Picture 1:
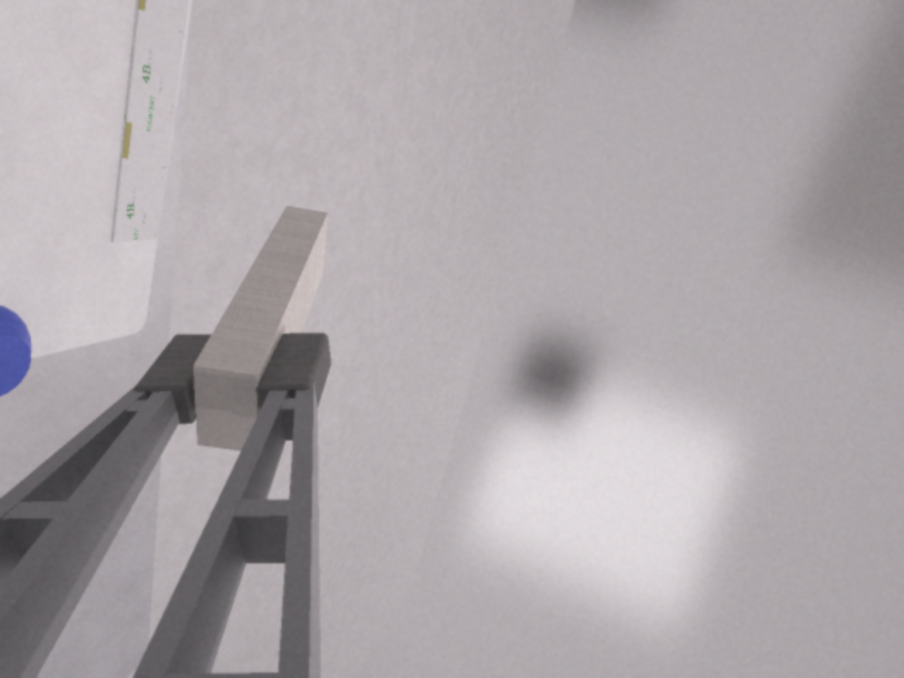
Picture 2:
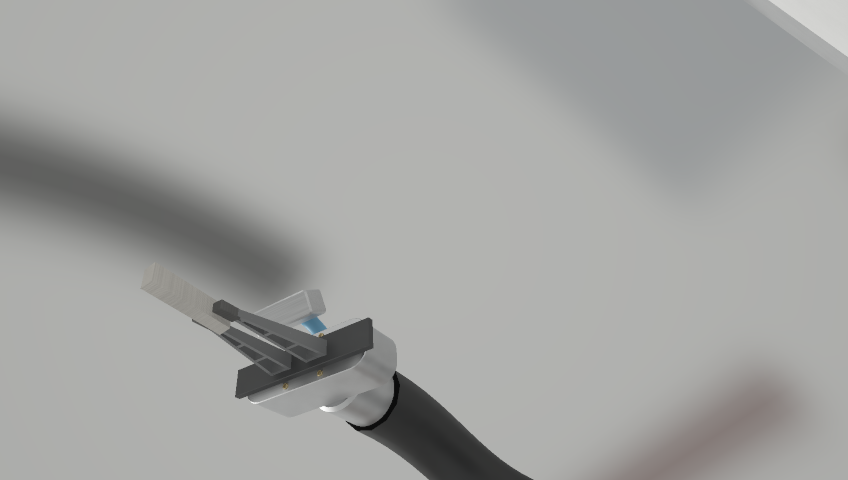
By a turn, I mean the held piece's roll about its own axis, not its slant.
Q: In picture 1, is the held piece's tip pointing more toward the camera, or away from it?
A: away

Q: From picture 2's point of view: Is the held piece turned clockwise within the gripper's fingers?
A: no

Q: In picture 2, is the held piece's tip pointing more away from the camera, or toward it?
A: toward
